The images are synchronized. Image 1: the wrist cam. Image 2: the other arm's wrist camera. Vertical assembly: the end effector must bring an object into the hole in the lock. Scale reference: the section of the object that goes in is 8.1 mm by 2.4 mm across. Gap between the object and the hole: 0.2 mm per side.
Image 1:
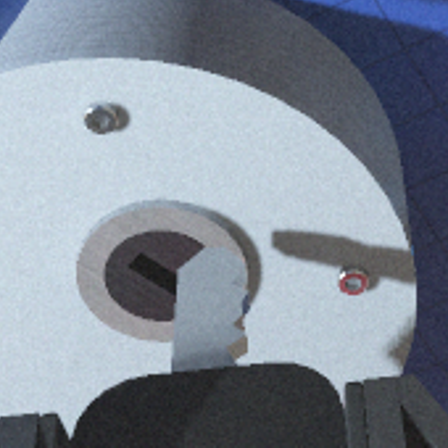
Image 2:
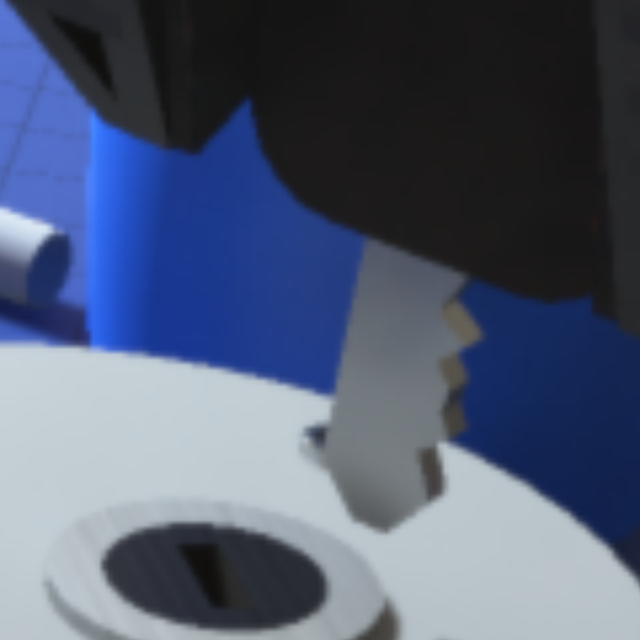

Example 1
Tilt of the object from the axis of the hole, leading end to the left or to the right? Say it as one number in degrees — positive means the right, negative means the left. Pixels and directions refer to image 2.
-3

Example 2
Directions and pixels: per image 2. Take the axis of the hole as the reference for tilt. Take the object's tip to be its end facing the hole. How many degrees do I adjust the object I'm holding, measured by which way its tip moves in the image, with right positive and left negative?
3°
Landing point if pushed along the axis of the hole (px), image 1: [217, 231]

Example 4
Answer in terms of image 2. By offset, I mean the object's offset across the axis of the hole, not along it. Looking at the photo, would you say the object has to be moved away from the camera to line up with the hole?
No

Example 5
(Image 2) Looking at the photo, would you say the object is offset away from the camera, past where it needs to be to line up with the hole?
Yes

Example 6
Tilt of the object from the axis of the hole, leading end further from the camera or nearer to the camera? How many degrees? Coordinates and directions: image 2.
1 degree further
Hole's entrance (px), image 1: [161, 276]
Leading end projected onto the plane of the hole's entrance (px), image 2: [369, 580]
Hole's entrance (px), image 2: [215, 576]
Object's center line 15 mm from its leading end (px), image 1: [212, 357]
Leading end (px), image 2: [378, 520]

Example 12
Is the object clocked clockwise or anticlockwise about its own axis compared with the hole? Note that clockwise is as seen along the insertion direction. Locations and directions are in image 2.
Anticlockwise

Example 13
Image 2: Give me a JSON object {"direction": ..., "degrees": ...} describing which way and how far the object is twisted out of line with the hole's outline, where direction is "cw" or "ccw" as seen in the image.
{"direction": "ccw", "degrees": 43}
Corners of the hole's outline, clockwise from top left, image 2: [175, 545], [218, 543], [256, 608], [212, 609]
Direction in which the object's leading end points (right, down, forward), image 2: [-0.16, 0.81, 0.57]
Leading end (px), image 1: [215, 255]
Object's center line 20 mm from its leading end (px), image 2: [442, 219]
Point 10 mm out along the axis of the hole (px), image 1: [151, 341]
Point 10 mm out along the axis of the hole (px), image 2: [234, 428]
